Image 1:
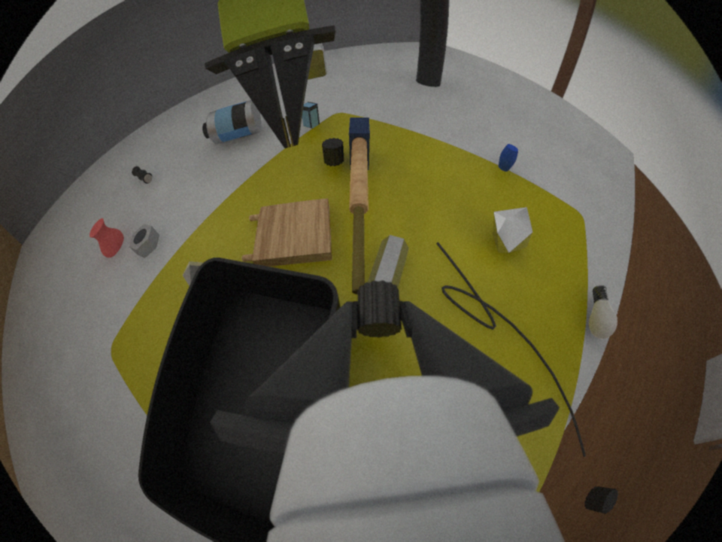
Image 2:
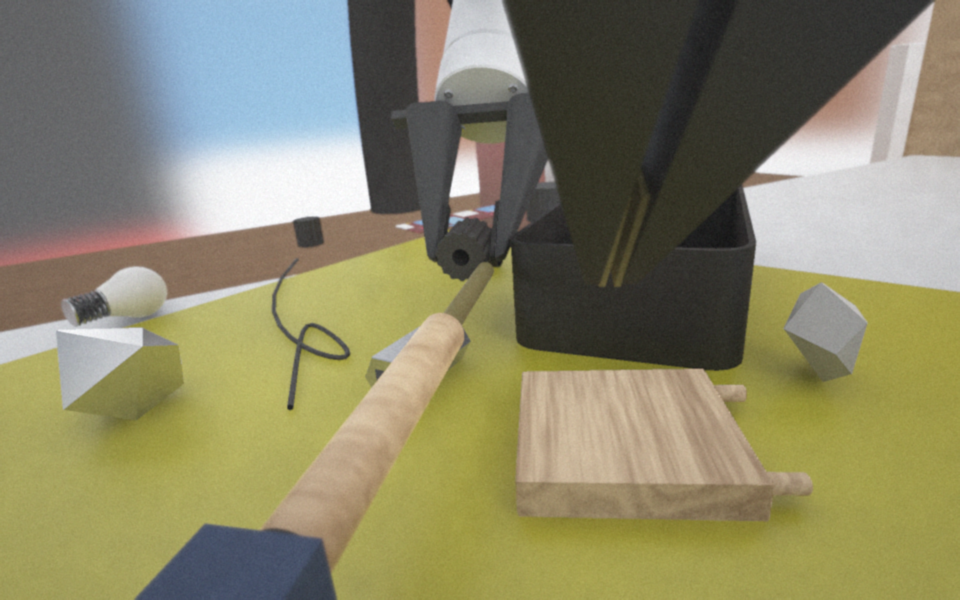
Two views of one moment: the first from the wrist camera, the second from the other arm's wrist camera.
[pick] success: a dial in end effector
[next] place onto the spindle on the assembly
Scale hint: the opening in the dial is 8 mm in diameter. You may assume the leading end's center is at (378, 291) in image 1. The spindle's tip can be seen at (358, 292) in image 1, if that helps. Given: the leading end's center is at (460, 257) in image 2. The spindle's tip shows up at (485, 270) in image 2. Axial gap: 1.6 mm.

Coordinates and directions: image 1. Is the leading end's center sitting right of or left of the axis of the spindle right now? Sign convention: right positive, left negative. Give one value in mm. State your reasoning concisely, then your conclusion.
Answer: Leading end at (378, 291), spindle at (358, 292)
Gap along the axis ≈ 1.6 mm
Pushed straight on, it lands at (378, 288)
Its miss has a component of 19.8 px right
Scale that way ≈ 1.72 px/mm
Offset = 19.8 / 1.72 = 11.5 mm
Answer: +11.5
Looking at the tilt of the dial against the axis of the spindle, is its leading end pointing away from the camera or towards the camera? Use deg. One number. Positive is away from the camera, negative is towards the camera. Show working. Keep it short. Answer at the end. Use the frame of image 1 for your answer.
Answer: If it were straight, the dial would be seen about 65° from end-on
It's seen about 61° from end-on
Its back end leans 65 - 61 = 4° towards the camera, so its leading end points away from the camera
Answer: +4
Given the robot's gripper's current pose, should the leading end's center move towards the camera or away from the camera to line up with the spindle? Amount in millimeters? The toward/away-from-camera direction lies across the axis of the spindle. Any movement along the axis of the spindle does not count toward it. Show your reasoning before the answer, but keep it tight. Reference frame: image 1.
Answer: Image 1: leading end at (378, 291), spindle at (358, 292)
Image 2: leading end at (460, 257), spindle at (485, 270)
Let g be the gap along the axis, d the offset away from image 1's camera, and s the offset to the right in image 1
s ≈ 11.5 mm
In image 1 it looks -0.9 mm out along the axis: 0.91 g + 0.41 d - 0.02 s = -0.9
In image 2 it looks -1.6 mm out along the axis: 0.37 g - 0.76 d - 0.53 s = -1.6
Solving: g = 1.6 mm, d = -5.1 mm
Answer: 5.1 mm away
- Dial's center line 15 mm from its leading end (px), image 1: (379, 315)
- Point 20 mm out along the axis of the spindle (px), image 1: (358, 324)
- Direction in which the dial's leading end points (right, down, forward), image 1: [0.00, -0.83, 0.55]
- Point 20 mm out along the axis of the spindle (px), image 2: (494, 257)
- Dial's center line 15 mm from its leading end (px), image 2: (468, 246)
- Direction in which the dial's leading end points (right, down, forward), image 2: [-0.21, 0.43, -0.88]
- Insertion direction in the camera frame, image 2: [-0.22, 0.36, -0.91]
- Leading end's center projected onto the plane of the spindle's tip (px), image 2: (459, 258)
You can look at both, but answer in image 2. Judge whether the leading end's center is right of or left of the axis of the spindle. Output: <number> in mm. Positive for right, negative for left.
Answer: -11.8
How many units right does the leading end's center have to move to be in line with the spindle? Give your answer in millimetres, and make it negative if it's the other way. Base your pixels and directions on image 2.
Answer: +11.8
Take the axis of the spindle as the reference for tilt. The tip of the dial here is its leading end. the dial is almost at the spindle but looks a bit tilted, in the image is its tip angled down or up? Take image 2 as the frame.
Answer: its tip is angled down.
